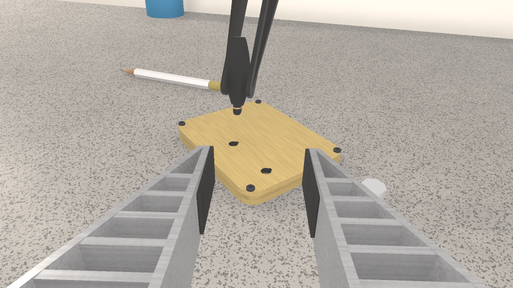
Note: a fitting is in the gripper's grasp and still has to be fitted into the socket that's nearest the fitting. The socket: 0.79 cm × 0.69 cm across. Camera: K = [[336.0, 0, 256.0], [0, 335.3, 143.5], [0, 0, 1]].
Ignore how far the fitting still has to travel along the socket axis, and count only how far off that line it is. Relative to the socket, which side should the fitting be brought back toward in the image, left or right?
Left
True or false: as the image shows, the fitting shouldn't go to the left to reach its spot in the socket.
False
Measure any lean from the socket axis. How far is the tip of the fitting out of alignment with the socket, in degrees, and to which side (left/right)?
2 degrees, left
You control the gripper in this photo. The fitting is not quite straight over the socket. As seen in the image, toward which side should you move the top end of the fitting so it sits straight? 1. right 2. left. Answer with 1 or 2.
2
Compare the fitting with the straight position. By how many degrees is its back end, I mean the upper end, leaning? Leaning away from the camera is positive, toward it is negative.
+10°
